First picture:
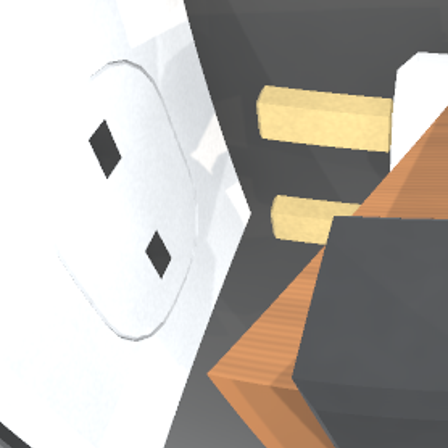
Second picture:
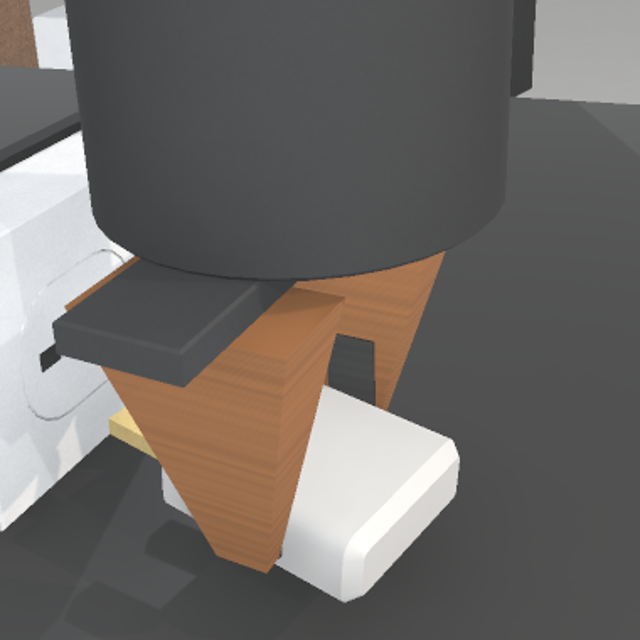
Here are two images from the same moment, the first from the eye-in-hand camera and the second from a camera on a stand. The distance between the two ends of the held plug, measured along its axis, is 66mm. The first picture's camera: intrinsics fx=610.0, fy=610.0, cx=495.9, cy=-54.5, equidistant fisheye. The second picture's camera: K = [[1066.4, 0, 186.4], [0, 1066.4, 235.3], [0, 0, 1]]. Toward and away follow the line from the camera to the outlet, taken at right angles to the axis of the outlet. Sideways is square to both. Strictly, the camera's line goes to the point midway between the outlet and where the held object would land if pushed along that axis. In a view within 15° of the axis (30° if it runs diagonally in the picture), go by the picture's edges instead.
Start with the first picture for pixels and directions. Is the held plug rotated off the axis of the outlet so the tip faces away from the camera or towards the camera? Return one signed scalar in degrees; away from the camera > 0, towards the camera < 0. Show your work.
If it were straight, the held plug would be seen about 68° from end-on
It's seen about 77° from end-on
Its tail end leans 77 - 68 = 9° away from the camera, so its tip points towards the camera
Final answer: -9

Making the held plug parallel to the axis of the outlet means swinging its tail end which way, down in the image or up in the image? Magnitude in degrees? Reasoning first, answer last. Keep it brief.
Tip at (267, 168)
10 mm back along its center line: (332, 176)
If it were straight, that would be at (330, 172)
The difference has a component of 3.1 px down in the image
At about 6.7 px/mm, that's 3.1 / 6.7 = 0.5 mm
Its tail end leans asin(0.5 / 10) = 3° that way, so its tip points up in the image
Final answer: 3° up

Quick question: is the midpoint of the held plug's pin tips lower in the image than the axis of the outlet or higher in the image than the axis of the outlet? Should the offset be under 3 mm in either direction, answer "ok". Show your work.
Tip at (267, 168), outlet at (133, 206)
Gap along the axis ≈ 18.3 mm
Pushed straight in, it lands at (163, 157)
Its miss has a component of 52.8 px up in the image
Scale that way ≈ 6.45 px/mm
Offset = 52.8 / 6.45 = 8.2 mm
Final answer: higher

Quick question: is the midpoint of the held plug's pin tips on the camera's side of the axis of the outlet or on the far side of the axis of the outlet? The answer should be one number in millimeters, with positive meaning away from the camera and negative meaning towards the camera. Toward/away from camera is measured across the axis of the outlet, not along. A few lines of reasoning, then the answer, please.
The first picture: tip at (267, 168), outlet at (133, 206)
The second picture: tip at (151, 395), outlet at (80, 333)
Let g be the gap along the axis, d the offset away from the first picture's camera, and s the offset downward in the first picture
s ≈ -8.2 mm
In the first picture it looks 19.4 mm out along the axis: 0.83 g + 0.56 d + 0.03 s = 19.4
In the second picture it looks 9.4 mm across the axis (down is positive): 0.98 d - 0.19 s = 9.4
Solving: g = 18.3 mm, d = 8.0 mm
Final answer: 8.0
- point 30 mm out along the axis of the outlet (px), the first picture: (325, 230)
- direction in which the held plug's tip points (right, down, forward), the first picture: [-0.99, -0.09, -0.12]
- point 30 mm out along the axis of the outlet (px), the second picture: (192, 361)
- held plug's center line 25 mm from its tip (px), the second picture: (239, 438)
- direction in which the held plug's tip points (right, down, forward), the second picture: [-0.76, -0.28, 0.59]
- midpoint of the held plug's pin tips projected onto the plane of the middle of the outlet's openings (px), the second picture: (86, 377)

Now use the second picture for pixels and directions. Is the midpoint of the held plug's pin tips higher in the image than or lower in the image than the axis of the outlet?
lower
